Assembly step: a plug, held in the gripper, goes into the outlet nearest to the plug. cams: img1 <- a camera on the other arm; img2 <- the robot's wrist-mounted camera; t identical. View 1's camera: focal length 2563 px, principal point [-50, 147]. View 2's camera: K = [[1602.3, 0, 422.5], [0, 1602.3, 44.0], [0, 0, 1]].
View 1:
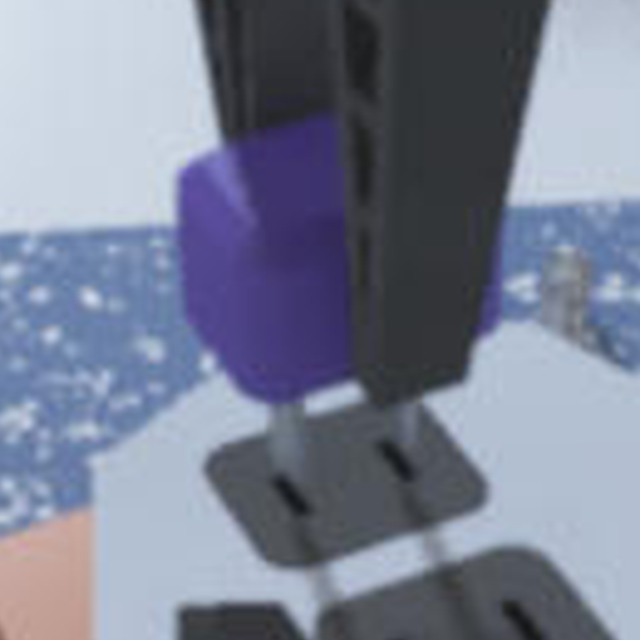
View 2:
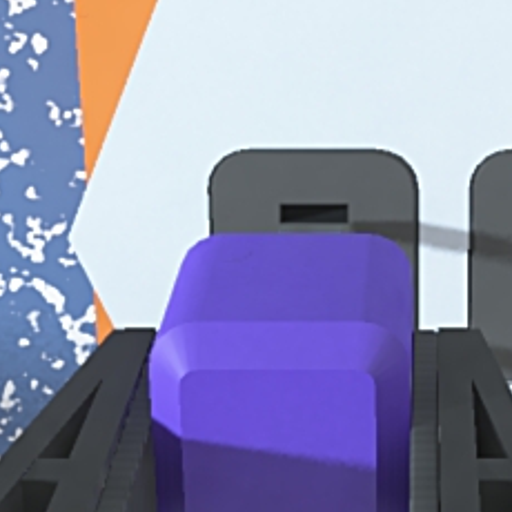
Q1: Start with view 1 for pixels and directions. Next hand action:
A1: It's lined up and straight, so guide it straight in.
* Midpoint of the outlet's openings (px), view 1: [344, 478]
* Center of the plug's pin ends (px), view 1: [343, 451]
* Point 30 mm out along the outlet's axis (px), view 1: [339, 260]
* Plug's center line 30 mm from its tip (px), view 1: [338, 230]
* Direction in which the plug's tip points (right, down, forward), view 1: [0.10, 0.81, 0.57]
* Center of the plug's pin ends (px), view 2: [312, 287]
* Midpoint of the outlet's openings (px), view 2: [315, 269]
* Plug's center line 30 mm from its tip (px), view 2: [289, 445]
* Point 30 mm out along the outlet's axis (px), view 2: [292, 419]
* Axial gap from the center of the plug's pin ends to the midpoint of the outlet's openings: 3.9 mm
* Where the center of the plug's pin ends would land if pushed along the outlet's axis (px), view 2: [315, 270]
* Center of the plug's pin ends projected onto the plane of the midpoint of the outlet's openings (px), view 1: [343, 478]
